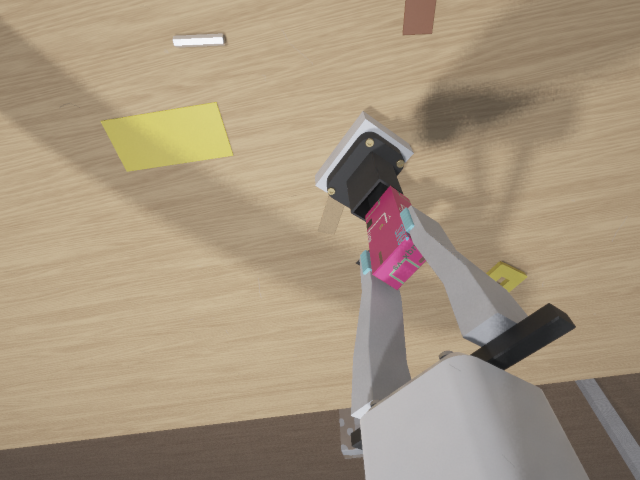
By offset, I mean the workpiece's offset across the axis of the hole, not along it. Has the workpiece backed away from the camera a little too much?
Yes
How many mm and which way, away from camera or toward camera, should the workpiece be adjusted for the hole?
2 mm toward the camera.
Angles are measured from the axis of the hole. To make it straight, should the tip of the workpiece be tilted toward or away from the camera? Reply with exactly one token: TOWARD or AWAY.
TOWARD
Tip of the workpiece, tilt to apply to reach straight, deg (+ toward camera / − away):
11°
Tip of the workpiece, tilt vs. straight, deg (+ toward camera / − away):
-11°
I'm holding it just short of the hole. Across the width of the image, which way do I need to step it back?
To the left.
